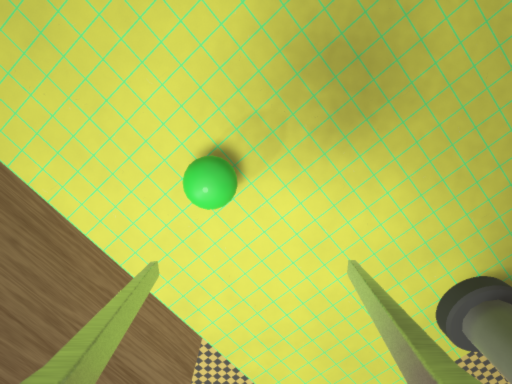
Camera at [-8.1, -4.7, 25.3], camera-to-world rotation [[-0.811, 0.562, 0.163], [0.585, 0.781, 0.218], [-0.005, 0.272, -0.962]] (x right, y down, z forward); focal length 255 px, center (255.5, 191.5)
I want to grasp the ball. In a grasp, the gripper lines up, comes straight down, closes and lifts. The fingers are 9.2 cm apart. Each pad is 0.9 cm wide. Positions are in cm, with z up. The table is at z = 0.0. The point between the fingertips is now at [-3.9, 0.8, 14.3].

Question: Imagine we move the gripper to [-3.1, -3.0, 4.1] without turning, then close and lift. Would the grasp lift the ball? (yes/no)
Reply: no

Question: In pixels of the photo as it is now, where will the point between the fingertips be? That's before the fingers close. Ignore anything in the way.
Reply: [221, 172]

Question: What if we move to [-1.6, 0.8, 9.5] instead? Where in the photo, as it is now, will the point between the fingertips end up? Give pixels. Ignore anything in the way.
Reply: [226, 244]

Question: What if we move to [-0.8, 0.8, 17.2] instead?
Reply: [189, 345]

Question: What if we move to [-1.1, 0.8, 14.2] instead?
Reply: [208, 293]

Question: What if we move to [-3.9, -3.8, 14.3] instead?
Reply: [193, 194]

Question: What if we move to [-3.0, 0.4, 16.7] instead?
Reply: [229, 303]

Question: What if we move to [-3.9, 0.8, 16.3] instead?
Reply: [252, 293]

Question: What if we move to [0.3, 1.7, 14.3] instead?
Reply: [199, 320]
